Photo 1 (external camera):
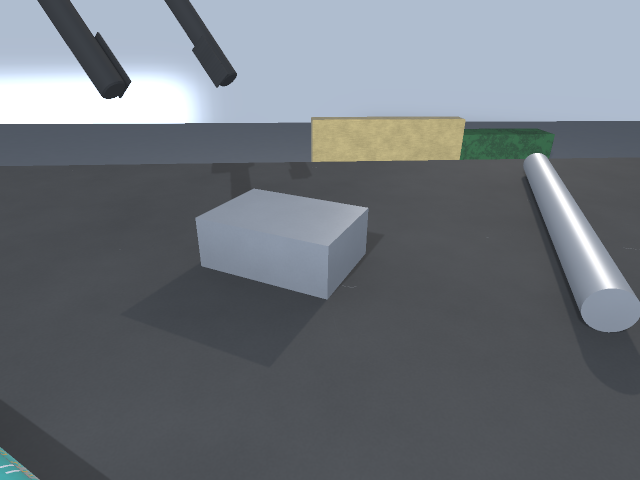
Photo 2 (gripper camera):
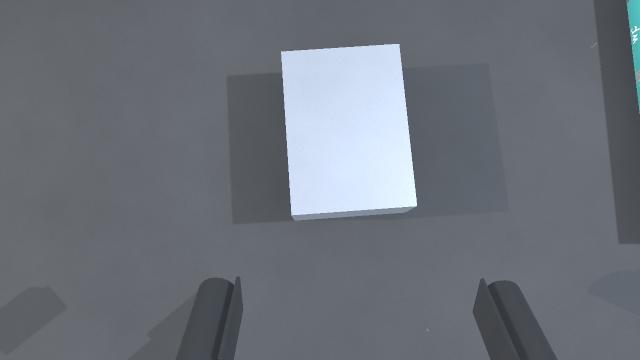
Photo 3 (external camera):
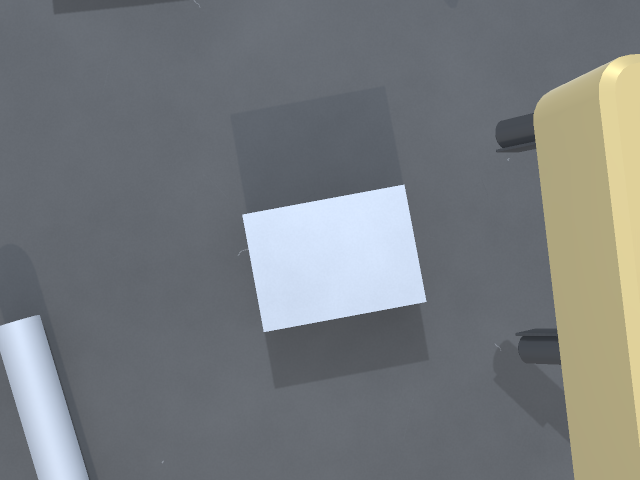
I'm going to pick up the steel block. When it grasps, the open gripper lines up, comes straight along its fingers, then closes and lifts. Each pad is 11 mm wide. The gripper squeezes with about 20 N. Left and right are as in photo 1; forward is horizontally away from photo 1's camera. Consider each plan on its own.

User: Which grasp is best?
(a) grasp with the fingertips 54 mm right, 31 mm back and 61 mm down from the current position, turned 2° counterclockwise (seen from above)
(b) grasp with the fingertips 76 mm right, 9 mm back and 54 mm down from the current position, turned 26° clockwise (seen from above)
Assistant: (a)

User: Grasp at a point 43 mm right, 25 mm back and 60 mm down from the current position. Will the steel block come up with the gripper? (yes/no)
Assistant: yes

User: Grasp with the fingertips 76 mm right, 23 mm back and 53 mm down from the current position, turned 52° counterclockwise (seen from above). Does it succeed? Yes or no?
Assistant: No

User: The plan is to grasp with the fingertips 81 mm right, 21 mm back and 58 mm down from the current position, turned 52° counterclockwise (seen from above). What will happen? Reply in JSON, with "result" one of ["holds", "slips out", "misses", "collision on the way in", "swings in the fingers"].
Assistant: {"result": "slips out"}

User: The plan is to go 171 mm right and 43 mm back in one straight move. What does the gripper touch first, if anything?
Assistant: Nothing

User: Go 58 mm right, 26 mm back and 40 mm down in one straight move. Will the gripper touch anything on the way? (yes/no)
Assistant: no

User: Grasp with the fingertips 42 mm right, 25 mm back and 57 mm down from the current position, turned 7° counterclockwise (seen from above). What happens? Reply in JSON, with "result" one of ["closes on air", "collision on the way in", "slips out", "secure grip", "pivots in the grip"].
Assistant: {"result": "secure grip"}

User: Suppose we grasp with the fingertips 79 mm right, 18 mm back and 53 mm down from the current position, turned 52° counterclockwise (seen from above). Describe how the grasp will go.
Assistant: It slips out of the fingers as they lift.

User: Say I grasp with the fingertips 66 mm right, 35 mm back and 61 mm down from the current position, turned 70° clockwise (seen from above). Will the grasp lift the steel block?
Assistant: No.

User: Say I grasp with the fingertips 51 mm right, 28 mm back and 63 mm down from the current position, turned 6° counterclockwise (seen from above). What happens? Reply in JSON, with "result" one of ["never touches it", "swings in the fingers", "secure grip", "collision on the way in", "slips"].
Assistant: {"result": "secure grip"}

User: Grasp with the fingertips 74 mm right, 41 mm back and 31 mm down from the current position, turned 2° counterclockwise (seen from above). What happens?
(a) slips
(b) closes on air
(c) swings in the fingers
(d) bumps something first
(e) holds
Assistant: b

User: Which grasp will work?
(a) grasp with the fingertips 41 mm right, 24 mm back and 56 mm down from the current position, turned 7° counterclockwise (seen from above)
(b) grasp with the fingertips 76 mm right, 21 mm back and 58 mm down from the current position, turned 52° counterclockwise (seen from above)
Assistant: (a)

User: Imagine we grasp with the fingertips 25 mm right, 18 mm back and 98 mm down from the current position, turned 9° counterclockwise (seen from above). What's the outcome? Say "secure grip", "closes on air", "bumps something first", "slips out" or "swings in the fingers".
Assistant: bumps something first

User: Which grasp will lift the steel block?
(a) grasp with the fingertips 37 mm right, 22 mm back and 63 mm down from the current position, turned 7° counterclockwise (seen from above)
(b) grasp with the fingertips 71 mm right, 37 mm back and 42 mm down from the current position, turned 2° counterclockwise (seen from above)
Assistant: (a)
